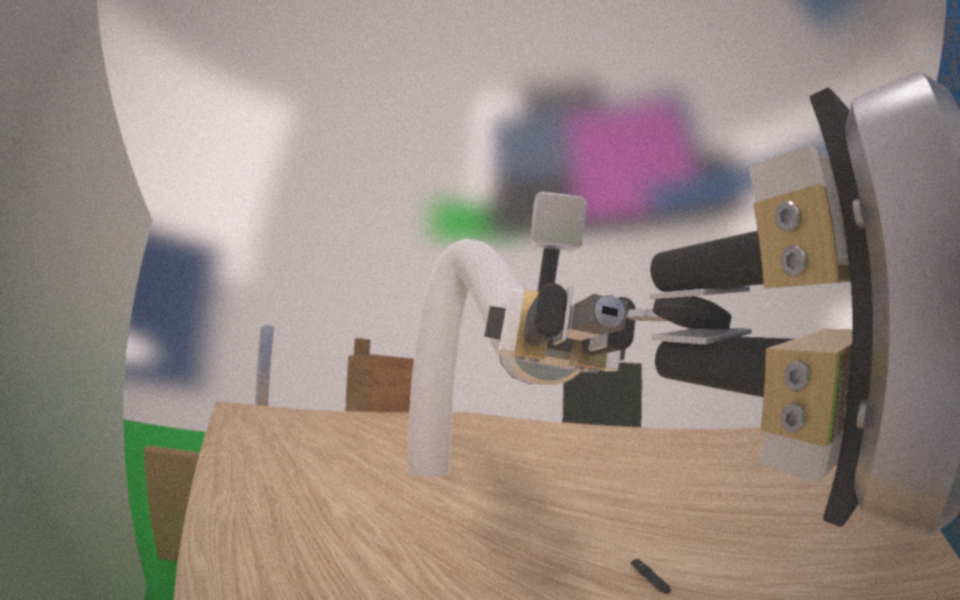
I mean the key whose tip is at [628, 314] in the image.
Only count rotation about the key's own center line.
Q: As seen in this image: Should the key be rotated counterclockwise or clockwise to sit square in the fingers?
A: counterclockwise

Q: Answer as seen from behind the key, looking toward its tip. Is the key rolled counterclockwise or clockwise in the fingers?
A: clockwise

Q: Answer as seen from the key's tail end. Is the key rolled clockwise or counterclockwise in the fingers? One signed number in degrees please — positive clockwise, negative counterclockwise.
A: 24

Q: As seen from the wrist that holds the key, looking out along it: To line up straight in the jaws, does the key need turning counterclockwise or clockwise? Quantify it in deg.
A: counterclockwise, 24°
